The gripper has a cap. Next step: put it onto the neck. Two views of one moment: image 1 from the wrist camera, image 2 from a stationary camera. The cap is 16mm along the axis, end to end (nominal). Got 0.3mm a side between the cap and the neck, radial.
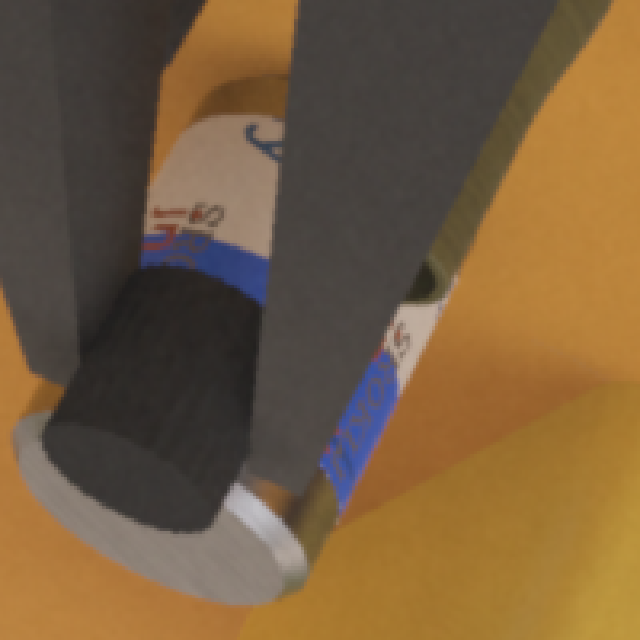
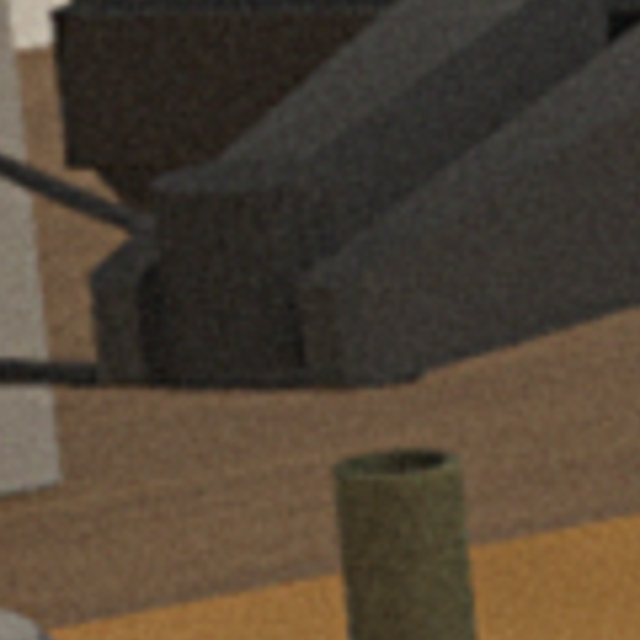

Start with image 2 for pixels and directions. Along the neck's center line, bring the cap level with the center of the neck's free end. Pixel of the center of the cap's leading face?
[270, 468]

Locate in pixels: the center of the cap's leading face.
[259, 355]

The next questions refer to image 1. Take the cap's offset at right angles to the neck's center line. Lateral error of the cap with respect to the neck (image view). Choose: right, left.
Left

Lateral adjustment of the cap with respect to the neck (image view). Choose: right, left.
Right

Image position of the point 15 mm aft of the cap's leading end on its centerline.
[129, 474]

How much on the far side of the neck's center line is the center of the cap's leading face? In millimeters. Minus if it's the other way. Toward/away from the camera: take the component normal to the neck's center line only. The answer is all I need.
3.6

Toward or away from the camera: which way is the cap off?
Away from the camera

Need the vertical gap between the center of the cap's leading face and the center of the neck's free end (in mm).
9.8 mm

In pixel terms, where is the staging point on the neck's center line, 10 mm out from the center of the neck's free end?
[333, 365]

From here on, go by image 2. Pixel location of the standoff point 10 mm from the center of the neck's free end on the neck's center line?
[385, 347]

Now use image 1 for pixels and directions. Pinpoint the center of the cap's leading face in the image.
[211, 322]

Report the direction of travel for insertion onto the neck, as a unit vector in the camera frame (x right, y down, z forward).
[0.45, -0.81, 0.37]

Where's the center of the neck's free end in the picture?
[384, 266]

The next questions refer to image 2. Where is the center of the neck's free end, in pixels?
[396, 462]

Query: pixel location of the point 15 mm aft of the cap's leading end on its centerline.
[242, 181]

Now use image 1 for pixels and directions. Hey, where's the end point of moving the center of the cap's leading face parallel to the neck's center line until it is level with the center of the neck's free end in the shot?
[263, 227]

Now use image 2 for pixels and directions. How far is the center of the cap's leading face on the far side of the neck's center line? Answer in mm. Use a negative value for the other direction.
2.3

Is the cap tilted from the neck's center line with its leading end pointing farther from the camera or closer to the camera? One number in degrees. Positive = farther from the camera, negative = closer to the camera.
0
